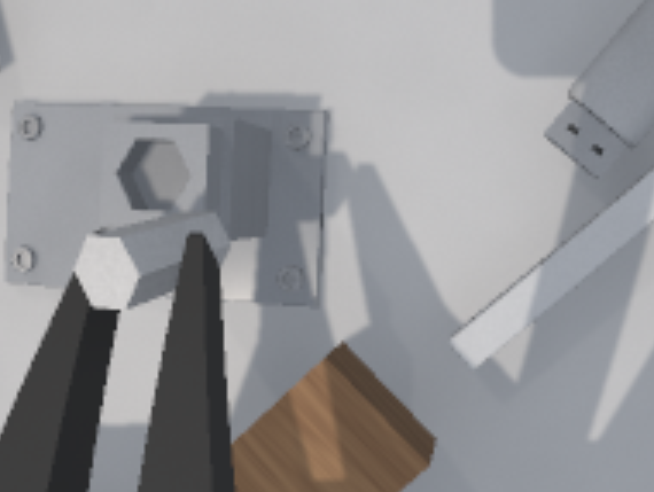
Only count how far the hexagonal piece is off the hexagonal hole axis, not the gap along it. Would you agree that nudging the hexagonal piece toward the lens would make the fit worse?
Yes
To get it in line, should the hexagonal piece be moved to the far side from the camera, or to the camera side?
To the far side from the camera, 9 mm.
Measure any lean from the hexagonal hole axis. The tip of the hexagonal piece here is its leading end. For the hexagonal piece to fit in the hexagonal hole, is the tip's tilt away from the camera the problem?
No
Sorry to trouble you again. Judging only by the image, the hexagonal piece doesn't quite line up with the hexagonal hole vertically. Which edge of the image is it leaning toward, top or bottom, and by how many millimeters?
Bottom, 11 mm
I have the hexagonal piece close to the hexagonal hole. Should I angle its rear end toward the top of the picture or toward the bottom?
Top
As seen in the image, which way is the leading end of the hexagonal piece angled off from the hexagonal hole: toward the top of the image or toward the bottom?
top
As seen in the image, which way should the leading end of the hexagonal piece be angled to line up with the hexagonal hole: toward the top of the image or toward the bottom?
bottom
